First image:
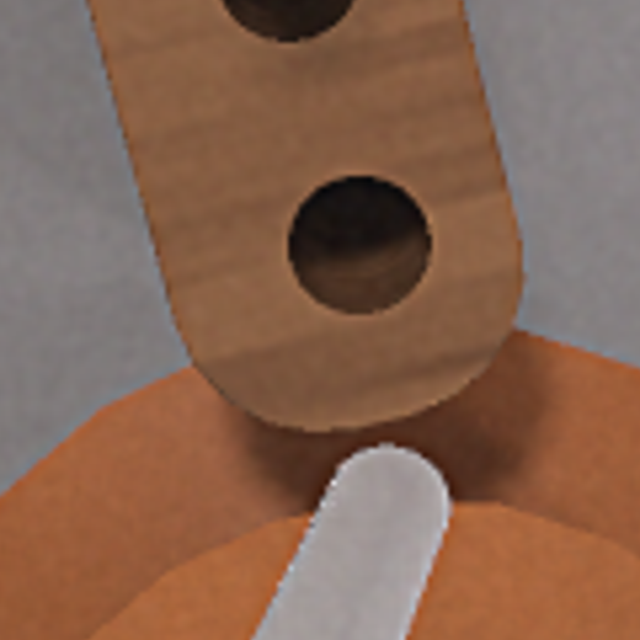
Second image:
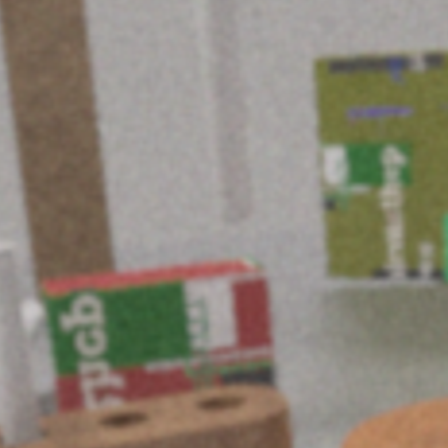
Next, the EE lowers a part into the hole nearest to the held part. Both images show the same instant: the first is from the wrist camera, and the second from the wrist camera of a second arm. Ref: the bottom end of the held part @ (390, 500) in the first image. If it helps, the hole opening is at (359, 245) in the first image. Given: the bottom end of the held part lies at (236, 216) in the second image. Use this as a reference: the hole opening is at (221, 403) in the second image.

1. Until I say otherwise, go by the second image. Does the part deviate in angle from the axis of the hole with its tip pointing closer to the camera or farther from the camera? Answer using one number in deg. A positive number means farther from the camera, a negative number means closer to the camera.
11
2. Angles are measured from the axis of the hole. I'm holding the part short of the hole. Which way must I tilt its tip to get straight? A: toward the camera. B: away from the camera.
A
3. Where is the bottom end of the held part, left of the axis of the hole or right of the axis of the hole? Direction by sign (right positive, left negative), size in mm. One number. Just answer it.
7.1
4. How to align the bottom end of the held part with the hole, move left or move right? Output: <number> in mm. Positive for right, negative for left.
-7.1
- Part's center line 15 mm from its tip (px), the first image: (359, 573)
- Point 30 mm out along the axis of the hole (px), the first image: (377, 347)
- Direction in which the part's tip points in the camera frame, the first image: [0.17, -0.19, 0.97]
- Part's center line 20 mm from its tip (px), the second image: (227, 128)
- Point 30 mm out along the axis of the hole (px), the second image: (209, 276)
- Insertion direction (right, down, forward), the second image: [0.07, 0.95, 0.30]
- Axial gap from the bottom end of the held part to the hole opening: 42.9 mm
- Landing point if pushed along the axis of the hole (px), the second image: (252, 399)
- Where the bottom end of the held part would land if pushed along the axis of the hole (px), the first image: (362, 331)
